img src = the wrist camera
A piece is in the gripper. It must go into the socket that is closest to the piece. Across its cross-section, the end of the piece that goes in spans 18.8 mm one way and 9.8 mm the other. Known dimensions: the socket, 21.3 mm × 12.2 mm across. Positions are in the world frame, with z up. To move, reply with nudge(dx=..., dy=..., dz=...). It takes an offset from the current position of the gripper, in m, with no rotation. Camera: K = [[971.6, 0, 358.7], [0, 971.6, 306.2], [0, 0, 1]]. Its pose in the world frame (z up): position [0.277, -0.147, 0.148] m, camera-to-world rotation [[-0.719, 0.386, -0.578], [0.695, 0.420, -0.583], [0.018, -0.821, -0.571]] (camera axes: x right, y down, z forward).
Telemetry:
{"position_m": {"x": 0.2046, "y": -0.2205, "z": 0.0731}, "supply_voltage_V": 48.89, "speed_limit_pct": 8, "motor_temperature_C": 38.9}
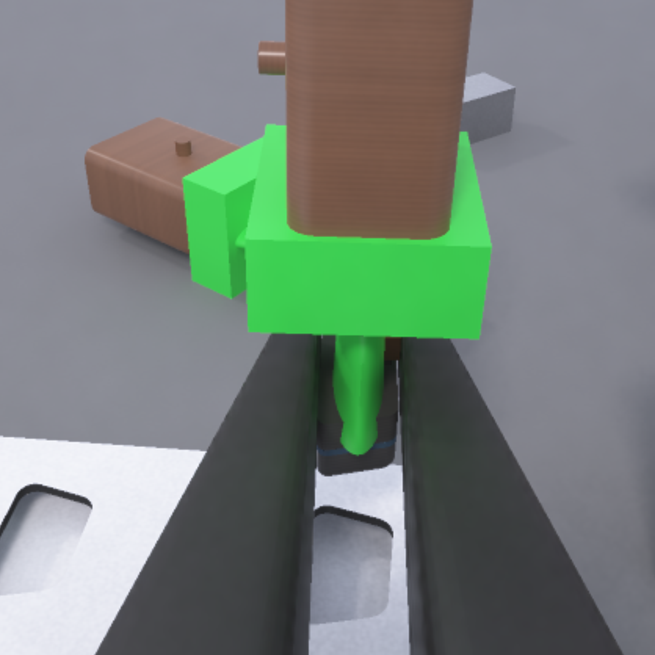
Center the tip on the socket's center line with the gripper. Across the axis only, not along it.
nudge(dx=0.0043, dy=0.0032, dz=0.0000)
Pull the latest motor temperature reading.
38.9 C
